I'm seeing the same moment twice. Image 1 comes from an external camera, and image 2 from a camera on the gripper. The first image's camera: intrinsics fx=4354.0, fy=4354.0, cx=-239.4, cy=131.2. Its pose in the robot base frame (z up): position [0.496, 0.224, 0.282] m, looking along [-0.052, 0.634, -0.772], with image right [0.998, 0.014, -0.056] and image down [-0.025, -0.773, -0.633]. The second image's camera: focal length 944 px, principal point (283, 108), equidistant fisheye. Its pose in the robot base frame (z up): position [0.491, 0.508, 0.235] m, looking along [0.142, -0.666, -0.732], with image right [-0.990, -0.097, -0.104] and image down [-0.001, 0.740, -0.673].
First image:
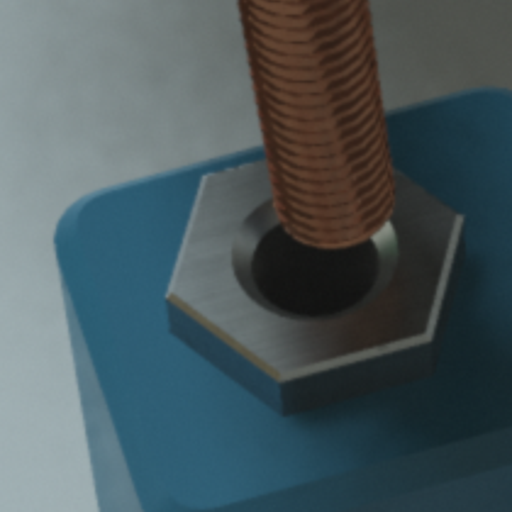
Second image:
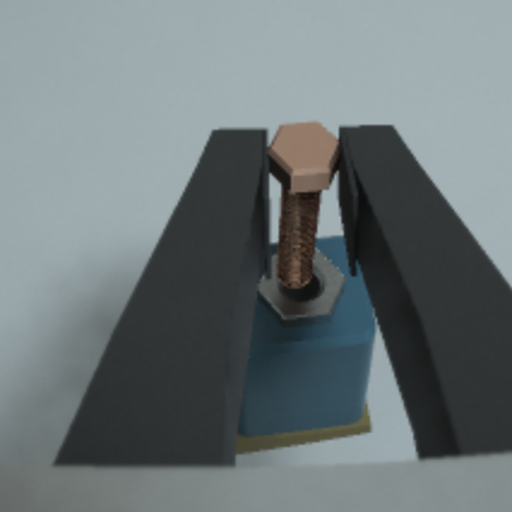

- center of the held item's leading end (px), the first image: (335, 202)
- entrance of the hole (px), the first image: (314, 253)
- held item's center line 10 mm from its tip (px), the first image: (320, 107)
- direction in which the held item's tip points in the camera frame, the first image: [0.20, 0.61, 0.77]
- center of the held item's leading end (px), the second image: (294, 273)
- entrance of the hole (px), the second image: (301, 282)
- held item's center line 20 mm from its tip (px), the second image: (298, 220)
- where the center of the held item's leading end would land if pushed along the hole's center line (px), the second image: (294, 284)
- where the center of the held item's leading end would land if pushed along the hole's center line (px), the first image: (338, 242)
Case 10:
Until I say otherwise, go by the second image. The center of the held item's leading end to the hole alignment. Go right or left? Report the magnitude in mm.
1.7 mm right
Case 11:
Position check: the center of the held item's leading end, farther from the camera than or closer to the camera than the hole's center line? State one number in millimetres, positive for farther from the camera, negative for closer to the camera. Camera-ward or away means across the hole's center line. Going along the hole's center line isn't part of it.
-0.6
